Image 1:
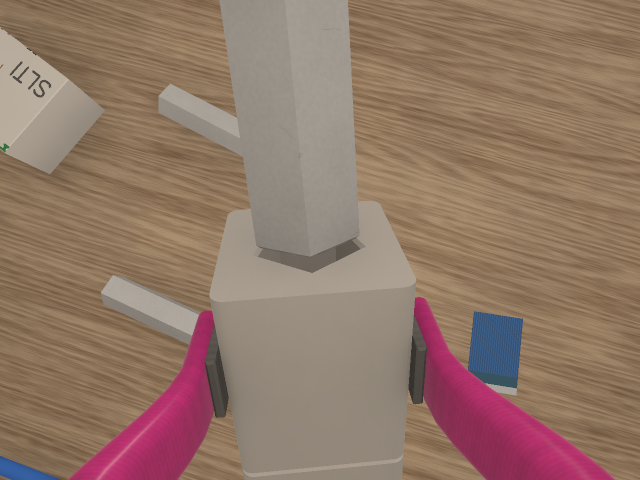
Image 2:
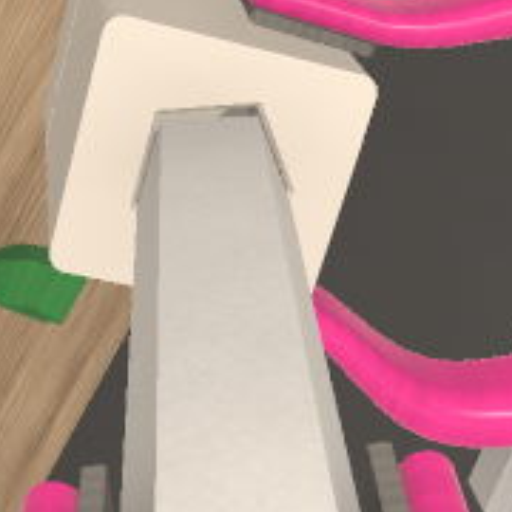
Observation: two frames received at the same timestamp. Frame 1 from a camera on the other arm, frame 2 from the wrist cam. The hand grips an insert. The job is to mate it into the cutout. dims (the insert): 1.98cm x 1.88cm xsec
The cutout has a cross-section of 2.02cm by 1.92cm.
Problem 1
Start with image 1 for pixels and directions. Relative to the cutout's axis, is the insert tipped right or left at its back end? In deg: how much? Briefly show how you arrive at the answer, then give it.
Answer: Tip at (307, 237)
30 mm back along its center line: (291, 77)
If it were straight, that would be at (298, 78)
The difference has a component of 6.4 px left
At about 5.93 px/mm, that's 6.4 / 5.93 = 1.1 mm
Its back end leans asin(1.1 / 30) = 2° that way, so its tip points right
Answer: left, 2°
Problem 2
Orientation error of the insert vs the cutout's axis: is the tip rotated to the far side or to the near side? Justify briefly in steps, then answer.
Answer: Tip at (307, 237)
30 mm back along its center line: (291, 77)
If it were straight, that would be at (298, 78)
The difference has a component of 2.5 px to the far side
At about 0.95 px/mm, that's 2.5 / 0.95 = 2.6 mm
Its back end leans asin(2.6 / 30) = 5° that way, so its tip points to the near side
Answer: near side
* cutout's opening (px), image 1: (308, 242)
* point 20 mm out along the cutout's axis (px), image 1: (302, 143)
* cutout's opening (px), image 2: (212, 175)
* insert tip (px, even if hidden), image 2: (212, 178)
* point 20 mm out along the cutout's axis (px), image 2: (233, 235)
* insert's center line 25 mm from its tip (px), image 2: (219, 258)
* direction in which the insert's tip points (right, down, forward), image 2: [-0.06, -0.45, 0.89]
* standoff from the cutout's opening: 1.0 mm
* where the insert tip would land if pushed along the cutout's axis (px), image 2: (211, 176)
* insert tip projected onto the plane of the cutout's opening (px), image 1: (307, 241)
